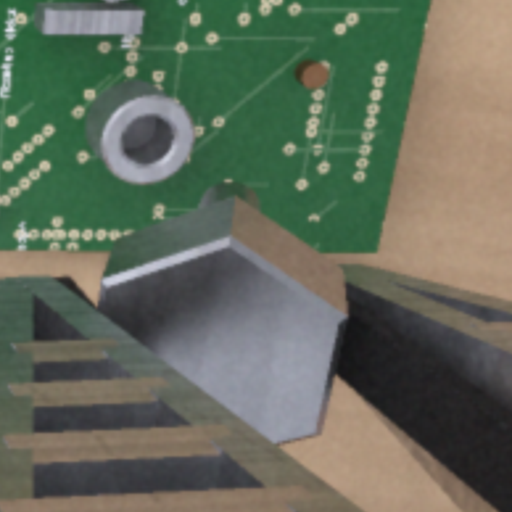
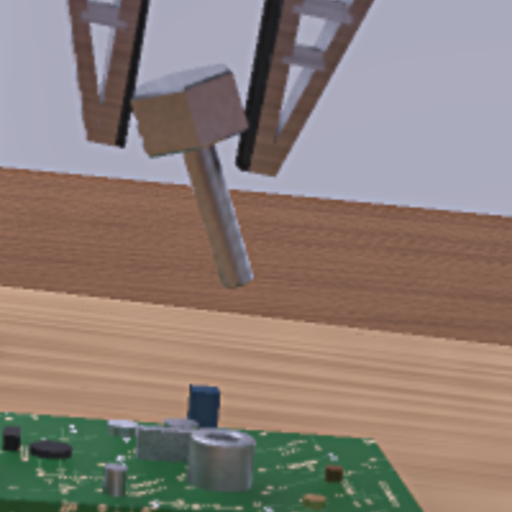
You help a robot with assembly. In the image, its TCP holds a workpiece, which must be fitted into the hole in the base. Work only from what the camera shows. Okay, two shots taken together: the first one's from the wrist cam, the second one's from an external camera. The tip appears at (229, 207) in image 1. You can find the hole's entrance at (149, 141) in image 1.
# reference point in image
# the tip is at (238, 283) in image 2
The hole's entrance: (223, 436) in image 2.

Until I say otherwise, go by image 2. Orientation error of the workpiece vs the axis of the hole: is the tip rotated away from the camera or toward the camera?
Away
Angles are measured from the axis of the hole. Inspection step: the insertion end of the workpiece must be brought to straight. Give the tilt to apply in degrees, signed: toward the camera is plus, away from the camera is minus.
5°
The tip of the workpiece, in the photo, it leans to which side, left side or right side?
right
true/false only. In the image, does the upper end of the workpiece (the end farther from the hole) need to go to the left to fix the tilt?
false
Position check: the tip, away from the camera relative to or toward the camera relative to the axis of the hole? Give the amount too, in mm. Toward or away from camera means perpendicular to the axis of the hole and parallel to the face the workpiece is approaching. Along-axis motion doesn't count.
0.6 mm away
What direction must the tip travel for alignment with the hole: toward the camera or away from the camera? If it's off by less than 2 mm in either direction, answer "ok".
ok
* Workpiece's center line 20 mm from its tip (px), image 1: (218, 288)
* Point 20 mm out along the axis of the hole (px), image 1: (209, 196)
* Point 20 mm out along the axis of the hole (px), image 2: (234, 315)
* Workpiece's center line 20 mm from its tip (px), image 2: (202, 162)
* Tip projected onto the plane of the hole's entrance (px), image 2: (223, 435)
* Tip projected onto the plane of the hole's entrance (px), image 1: (150, 136)
